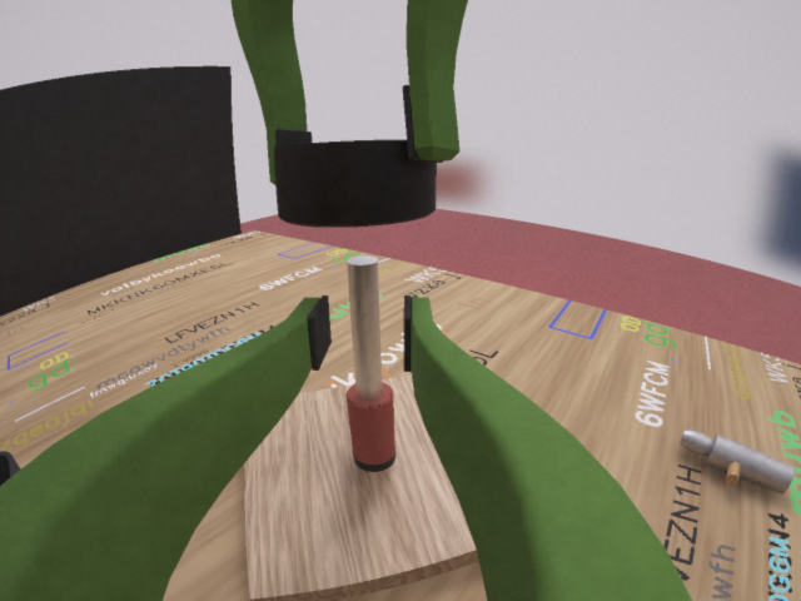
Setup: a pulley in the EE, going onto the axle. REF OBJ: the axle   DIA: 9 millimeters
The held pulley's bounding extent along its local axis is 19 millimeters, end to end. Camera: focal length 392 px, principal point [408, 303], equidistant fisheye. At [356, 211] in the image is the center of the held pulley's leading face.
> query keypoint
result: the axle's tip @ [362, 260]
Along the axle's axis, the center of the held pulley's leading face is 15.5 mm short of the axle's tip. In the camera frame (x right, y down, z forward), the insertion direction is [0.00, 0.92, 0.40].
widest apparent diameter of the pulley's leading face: 157 px
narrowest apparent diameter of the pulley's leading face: 28 px
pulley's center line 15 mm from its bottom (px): [355, 154]
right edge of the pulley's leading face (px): [434, 208]
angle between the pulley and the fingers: 11.2°
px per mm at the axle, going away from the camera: 1.0
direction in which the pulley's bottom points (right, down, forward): [0.00, 0.92, 0.40]
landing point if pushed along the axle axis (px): [359, 266]
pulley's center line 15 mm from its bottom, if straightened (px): [355, 154]

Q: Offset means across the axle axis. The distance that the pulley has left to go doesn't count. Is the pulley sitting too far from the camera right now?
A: No

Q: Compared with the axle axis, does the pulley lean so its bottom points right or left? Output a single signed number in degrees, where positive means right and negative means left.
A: 0.1
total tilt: 0.1°
